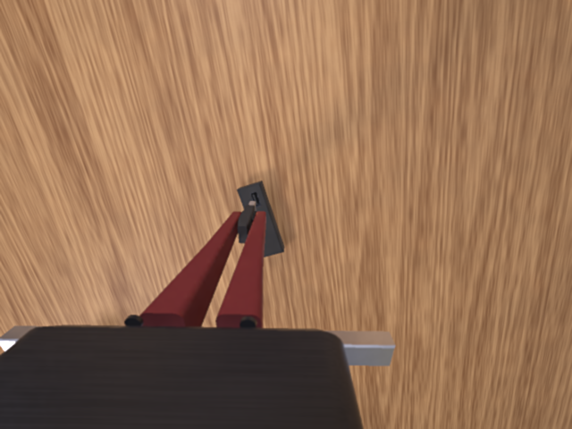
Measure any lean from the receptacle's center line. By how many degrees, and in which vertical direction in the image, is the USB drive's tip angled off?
7° up

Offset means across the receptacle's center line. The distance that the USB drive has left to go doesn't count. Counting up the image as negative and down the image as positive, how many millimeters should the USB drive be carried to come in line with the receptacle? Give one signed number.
-2.8 mm

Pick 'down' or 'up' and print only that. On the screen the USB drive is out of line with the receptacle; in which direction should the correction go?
up

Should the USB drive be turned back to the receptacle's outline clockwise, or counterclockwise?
counterclockwise

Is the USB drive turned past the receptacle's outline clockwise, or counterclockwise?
clockwise

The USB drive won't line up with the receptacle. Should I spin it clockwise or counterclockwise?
Spin it 18° counterclockwise.

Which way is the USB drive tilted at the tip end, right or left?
Left

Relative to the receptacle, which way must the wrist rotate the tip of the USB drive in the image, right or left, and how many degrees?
Right, 2 degrees
